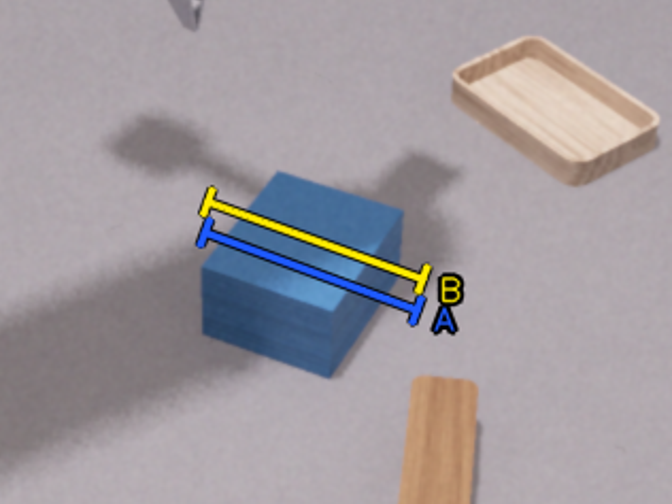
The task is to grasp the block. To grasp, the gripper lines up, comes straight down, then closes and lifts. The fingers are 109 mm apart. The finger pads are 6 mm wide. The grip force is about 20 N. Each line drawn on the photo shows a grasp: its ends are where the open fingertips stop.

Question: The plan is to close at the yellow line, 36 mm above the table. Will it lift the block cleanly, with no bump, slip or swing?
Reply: Yes.
